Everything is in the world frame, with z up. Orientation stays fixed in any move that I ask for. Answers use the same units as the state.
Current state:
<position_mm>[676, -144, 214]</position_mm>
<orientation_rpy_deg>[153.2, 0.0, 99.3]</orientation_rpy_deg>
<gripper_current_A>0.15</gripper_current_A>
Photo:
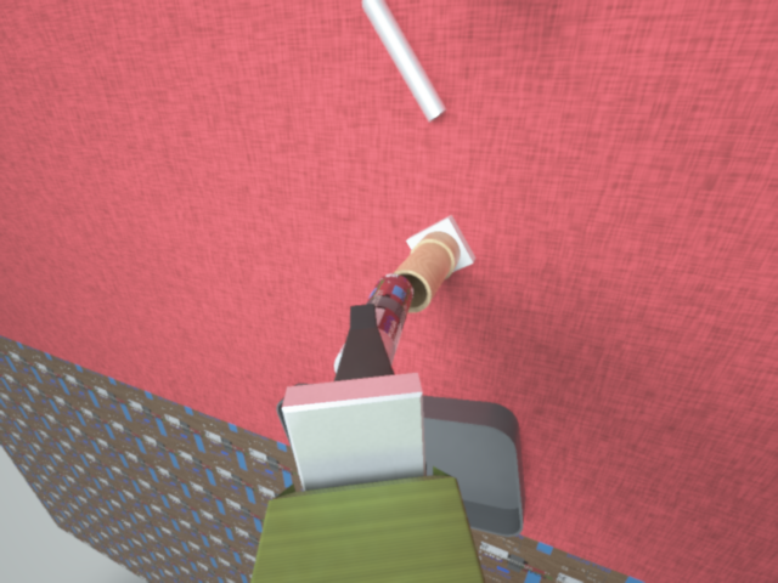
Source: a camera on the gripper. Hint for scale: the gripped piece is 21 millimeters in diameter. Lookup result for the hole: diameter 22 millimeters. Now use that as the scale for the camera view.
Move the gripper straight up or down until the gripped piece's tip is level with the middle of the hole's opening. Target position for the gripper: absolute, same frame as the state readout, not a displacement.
[676, -144, 202]
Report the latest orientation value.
[153.2, 0.0, 99.3]
